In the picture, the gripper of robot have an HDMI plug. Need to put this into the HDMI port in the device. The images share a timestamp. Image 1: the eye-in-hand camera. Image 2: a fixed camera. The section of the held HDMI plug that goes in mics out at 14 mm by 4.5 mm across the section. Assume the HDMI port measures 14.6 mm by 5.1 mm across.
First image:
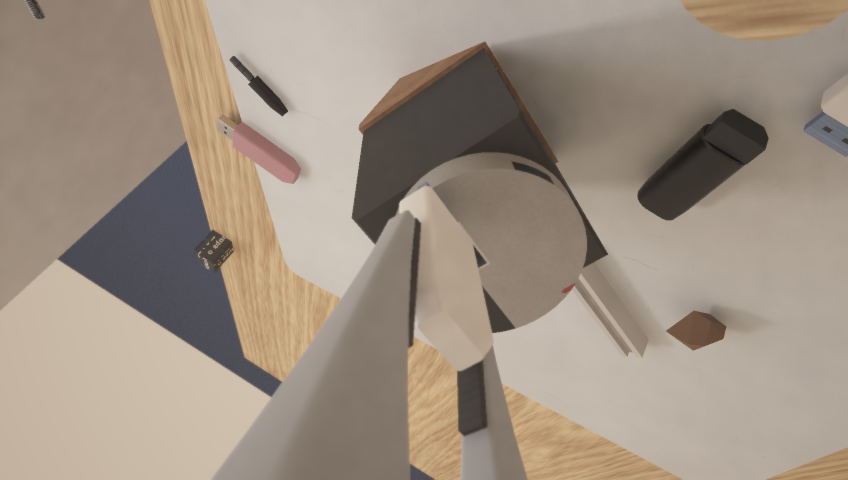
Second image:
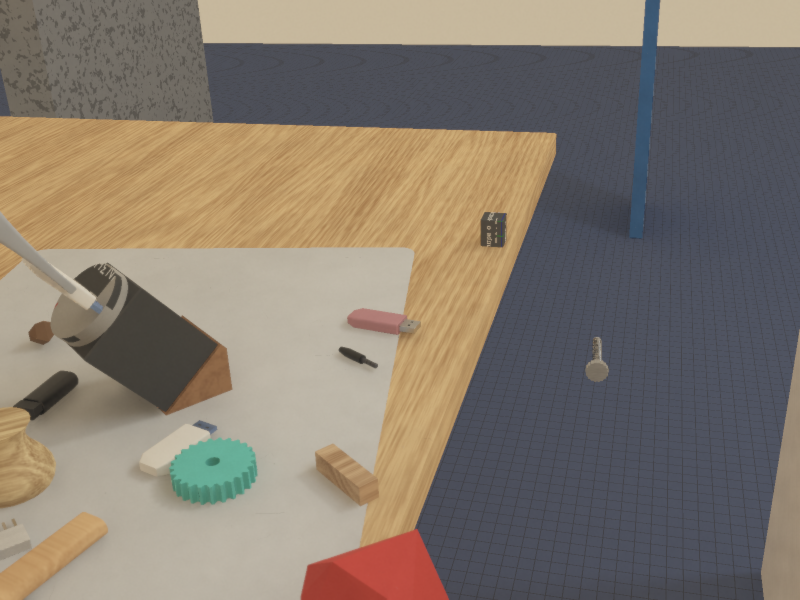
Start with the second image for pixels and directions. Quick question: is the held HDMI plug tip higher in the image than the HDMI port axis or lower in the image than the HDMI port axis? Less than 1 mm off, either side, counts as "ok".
Lower
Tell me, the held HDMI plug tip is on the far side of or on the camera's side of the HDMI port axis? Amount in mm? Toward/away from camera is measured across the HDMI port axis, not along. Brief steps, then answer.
The second image: tip at [97, 307], HDMI port at [90, 298]
The first image: tip at [434, 206], HDMI port at [464, 248]
Let g be the gap along the axis, d the offset away from the second image's camera, and s the offset downward in the second image
s ≈ 1.8 mm
In the second image it looks -6.0 mm out along the axis: 0.88 g + 0.48 d = -6.0
In the first image it looks -11.8 mm out along the axis: 0.54 g + 0.76 d - 0.37 s = -11.8
Solving: g = 1.9 mm, d = -16.0 mm
Answer: Camera's side, 16.0 mm
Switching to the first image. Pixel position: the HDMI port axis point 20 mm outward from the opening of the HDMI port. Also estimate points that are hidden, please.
[473, 293]
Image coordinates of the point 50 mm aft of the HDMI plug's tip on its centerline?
[450, 339]
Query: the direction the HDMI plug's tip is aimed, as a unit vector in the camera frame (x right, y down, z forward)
[-0.04, -0.52, 0.86]
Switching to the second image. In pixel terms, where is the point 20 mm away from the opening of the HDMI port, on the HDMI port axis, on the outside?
[64, 280]
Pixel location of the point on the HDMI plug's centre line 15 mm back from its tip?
[78, 293]
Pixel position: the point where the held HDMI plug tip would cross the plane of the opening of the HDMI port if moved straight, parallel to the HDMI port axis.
[99, 308]
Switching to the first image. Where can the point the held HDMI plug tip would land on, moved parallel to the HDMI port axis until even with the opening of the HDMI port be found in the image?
[434, 202]
